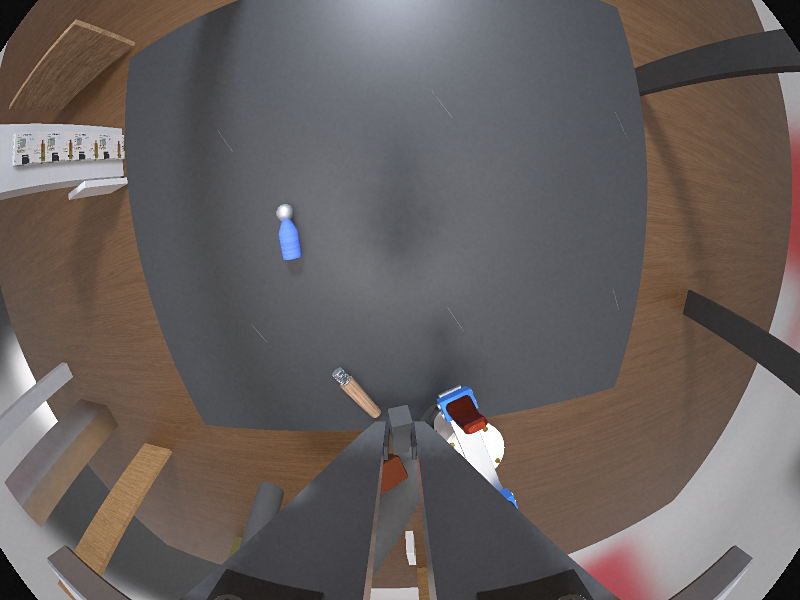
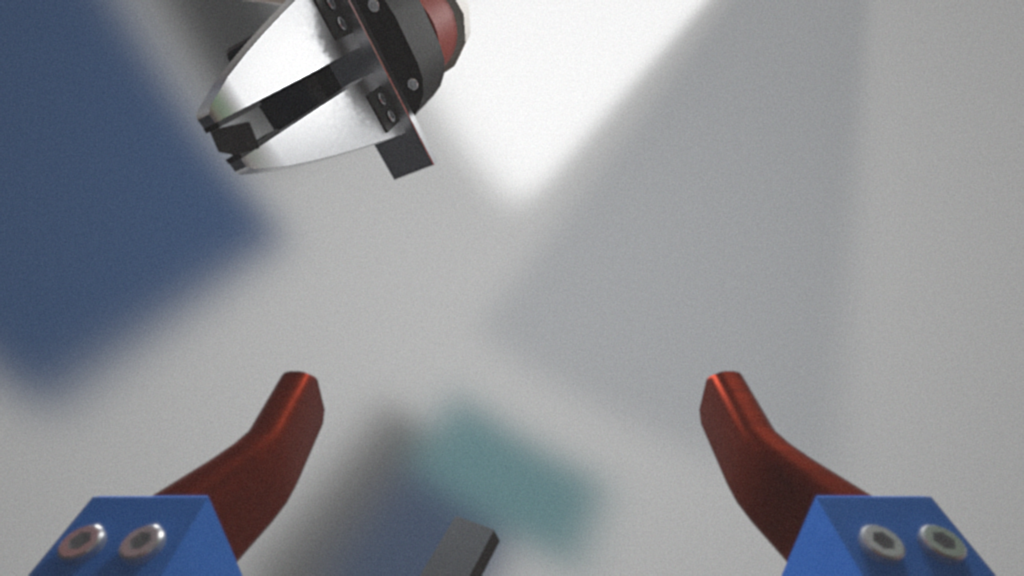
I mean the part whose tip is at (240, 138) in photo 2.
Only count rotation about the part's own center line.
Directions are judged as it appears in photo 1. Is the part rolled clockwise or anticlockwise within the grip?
anticlockwise
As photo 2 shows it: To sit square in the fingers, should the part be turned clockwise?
no
